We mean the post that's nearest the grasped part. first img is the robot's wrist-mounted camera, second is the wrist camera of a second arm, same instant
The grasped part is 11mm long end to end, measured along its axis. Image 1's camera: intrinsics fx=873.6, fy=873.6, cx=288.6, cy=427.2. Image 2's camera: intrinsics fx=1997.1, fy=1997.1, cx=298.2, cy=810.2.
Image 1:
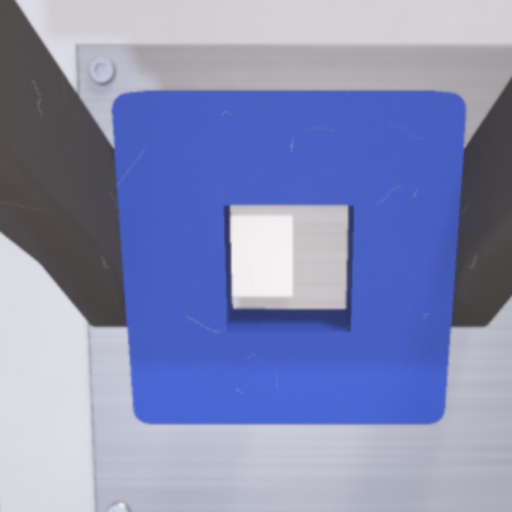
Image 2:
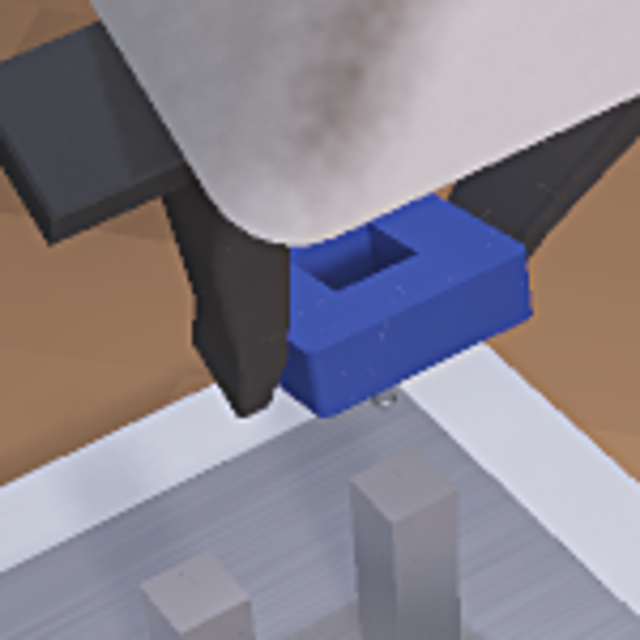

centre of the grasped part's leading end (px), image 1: (289, 252)
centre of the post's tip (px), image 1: (253, 256)
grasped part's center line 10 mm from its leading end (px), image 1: (288, 268)
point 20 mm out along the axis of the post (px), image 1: (247, 254)
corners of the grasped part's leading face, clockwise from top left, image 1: (128, 90), (450, 90), (430, 393), (148, 393)
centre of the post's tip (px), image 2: (403, 483)
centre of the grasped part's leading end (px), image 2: (363, 321)
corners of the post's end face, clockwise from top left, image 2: (348, 478), (413, 445), (458, 489), (392, 523)
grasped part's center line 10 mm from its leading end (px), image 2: (352, 261)
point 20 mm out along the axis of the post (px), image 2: (399, 391)
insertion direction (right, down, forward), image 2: [0.07, 0.59, 0.80]
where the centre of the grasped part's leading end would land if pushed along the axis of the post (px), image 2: (373, 499)
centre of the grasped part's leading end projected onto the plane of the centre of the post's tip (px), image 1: (289, 255)
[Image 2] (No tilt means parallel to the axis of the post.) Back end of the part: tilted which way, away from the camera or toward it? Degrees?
Away from the camera, 9.8°
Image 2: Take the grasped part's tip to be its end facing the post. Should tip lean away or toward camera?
away
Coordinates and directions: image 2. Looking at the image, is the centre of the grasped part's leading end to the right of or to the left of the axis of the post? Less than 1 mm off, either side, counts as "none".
left
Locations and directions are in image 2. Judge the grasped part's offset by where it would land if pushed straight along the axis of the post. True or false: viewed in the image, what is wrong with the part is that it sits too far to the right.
False
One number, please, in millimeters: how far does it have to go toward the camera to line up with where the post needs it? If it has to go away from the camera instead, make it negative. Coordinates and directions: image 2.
-3.3 mm
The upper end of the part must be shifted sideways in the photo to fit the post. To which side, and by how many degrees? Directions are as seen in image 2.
Right, 5.8°
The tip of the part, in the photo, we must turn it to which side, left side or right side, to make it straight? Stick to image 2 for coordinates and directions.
left
